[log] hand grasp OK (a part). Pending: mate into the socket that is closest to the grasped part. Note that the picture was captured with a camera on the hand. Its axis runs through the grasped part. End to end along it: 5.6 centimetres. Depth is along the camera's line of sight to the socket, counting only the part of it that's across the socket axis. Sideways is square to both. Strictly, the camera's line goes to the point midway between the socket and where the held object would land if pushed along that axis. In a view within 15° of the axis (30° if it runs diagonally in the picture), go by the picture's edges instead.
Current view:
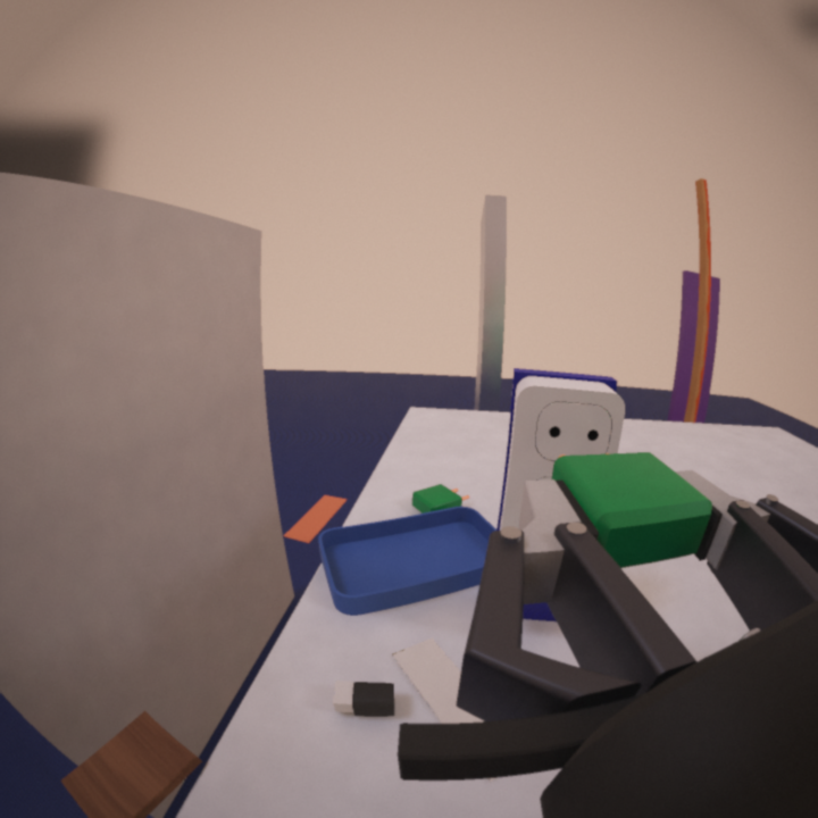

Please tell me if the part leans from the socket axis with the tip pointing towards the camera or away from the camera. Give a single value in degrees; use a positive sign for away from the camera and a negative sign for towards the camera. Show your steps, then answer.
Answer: Tip at (584, 458)
50 mm back along its center line: (648, 531)
If it were straight, that would be at (613, 530)
The difference has a component of 19.1 px away from the camera
At about 2.9 px/mm, that's 19.1 / 2.9 = 6.6 mm
Its rear end leans asin(6.6 / 50) = 8° that way, so its tip points towards the camera
Answer: -8

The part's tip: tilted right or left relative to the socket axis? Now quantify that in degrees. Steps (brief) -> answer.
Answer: Tip at (584, 458)
50 mm back along its center line: (648, 531)
If it were straight, that would be at (613, 530)
The difference has a component of 33.1 px right
At about 3.7 px/mm, that's 33.1 / 3.7 = 8.9 mm
Its rear end leans asin(8.9 / 50) = 10° that way, so its tip points left
Answer: 10° left

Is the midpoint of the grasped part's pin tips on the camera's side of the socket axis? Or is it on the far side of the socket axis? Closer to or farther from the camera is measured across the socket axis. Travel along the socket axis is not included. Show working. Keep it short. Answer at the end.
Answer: Tip at (584, 458), socket at (574, 433)
Gap along the axis ≈ 36.8 mm
Pushed straight in, it lands at (571, 429)
Its miss has a component of 5.2 px towards the camera
Scale that way ≈ 1.98 px/mm
Offset = 5.2 / 1.98 = 2.6 mm
Answer: camera's side

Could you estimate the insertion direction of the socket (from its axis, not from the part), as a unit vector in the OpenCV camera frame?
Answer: [0.27, -0.25, 0.93]

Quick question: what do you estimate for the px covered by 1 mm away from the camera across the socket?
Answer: 2.0

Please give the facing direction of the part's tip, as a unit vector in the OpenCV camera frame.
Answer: [0.05, -0.28, 0.96]
